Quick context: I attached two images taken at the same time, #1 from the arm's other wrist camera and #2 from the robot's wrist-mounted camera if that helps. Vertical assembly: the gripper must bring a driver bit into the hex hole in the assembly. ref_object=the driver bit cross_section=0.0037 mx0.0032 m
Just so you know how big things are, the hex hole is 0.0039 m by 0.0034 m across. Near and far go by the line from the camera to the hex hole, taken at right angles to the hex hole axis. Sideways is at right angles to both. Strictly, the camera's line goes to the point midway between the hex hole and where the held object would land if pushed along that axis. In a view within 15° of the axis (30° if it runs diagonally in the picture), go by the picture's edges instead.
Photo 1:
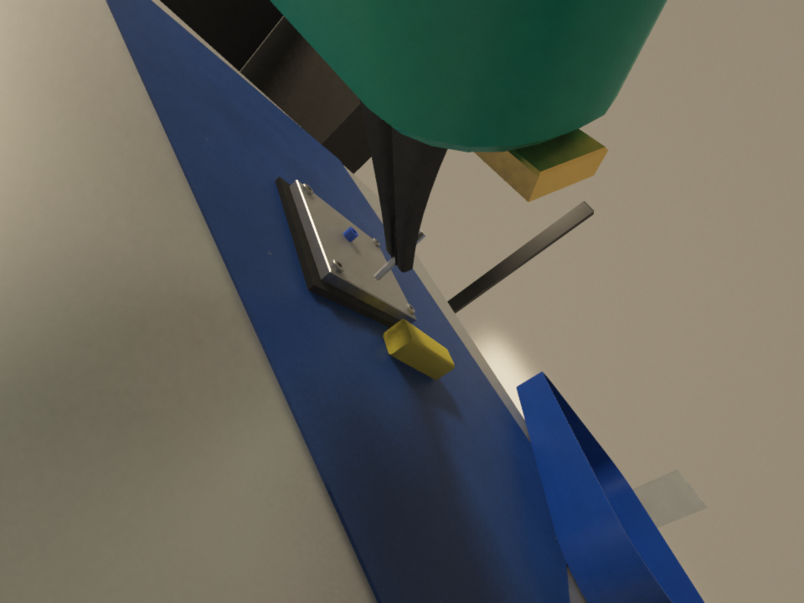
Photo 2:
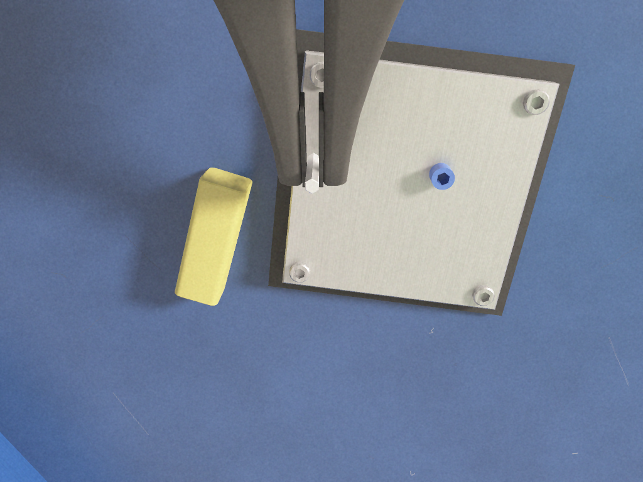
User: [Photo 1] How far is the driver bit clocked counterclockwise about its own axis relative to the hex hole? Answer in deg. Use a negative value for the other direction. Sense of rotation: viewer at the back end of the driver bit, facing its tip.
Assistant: 7
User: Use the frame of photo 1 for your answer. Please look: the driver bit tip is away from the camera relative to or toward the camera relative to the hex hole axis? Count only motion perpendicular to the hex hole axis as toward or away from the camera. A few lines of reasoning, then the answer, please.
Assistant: Photo 1: tip at (376, 278), hex hole at (354, 231)
Photo 2: tip at (313, 159), hex hole at (443, 179)
Let g be the gap along the axis, d the offset away from photo 1's camera, and s the offset downward in photo 1
s ≈ 25.6 mm
In photo 1 it looks -7.2 mm out along the axis: 0.97 g + 0.25 d - 0.02 s = -7.2
In photo 2 it looks -23.2 mm out along the axis: 0.33 g + 0.94 d + 0.12 s = -23.2
Solving: g = 0.3 mm, d = -28.1 mm
Answer: toward
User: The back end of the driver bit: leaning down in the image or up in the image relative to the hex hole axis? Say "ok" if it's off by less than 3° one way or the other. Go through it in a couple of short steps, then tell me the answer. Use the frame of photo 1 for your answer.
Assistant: Tip at (376, 278)
30 mm back along its center line: (420, 235)
If it were straight, that would be at (423, 239)
The difference has a component of 4.7 px up in the image
At about 2.16 px/mm, that's 4.7 / 2.16 = 2.2 mm
Its back end leans asin(2.2 / 30) = 4° that way, so its tip points down in the image
Answer: up
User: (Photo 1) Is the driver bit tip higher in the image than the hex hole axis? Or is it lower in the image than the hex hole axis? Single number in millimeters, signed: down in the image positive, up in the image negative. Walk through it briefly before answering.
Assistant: Tip at (376, 278), hex hole at (354, 231)
Gap along the axis ≈ 0.3 mm
Pushed straight in, it lands at (375, 278)
Its miss has a component of 49.6 px down in the image
Scale that way ≈ 1.93 px/mm
Offset = 49.6 / 1.93 = 25.7 mm
Answer: 25.7
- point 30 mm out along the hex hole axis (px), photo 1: (394, 194)
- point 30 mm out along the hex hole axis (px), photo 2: (463, 215)
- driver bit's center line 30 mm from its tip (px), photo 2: (311, 184)
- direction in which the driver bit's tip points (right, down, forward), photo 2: [0.00, -0.35, 0.94]
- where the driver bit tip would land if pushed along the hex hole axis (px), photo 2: (313, 158)
